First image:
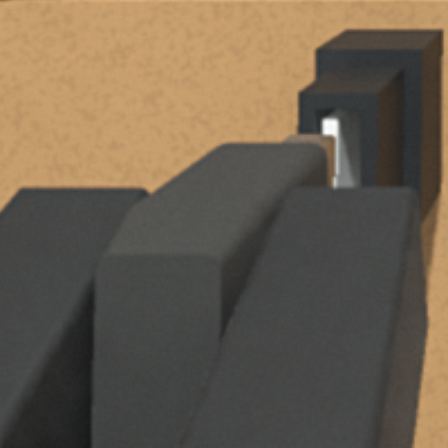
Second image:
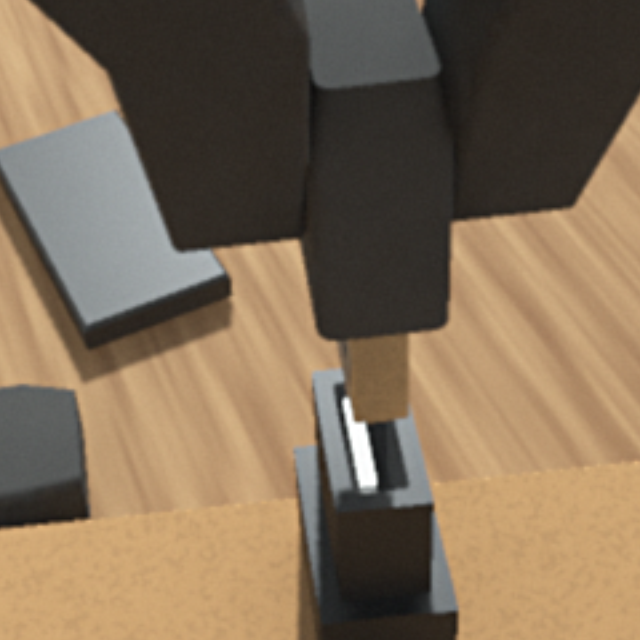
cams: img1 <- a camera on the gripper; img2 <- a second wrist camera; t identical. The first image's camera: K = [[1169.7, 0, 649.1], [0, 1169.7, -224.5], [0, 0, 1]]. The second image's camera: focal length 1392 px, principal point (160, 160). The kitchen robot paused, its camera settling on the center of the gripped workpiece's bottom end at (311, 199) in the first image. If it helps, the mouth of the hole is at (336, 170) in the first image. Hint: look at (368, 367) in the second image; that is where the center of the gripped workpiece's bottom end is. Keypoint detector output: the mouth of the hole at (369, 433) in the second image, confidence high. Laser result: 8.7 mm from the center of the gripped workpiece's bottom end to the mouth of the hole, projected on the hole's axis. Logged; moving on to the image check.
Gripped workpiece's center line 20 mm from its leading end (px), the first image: (236, 280)
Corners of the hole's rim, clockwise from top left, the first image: (313, 108), (361, 108), (359, 232), (311, 232)
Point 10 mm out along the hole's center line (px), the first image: (307, 201)
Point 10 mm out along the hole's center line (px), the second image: (368, 355)
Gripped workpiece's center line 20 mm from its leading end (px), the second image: (365, 184)
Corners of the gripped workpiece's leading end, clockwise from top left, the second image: (331, 318), (383, 312), (409, 420), (353, 426)
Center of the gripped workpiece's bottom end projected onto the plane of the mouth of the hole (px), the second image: (370, 435)
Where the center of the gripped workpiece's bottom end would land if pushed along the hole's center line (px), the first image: (336, 172)
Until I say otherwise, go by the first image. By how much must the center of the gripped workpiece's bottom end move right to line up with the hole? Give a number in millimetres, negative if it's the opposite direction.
0
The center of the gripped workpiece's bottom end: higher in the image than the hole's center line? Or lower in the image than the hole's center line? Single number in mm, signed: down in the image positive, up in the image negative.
0
